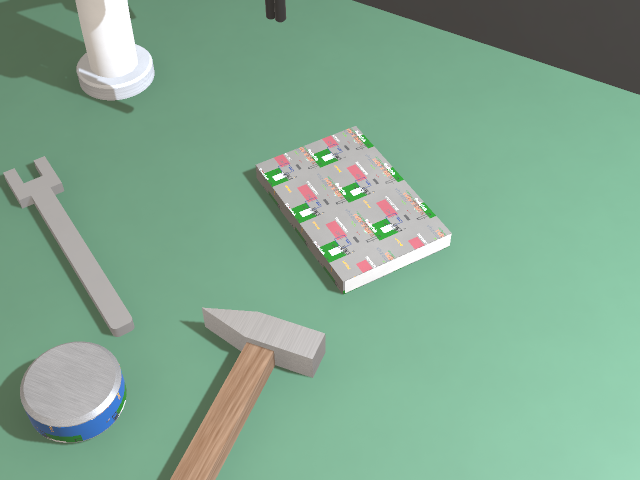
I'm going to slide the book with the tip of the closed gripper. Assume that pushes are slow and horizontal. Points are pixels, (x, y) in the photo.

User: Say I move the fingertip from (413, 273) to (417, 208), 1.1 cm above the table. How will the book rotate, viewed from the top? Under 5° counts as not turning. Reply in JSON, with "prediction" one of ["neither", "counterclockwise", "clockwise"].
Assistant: {"prediction": "counterclockwise"}
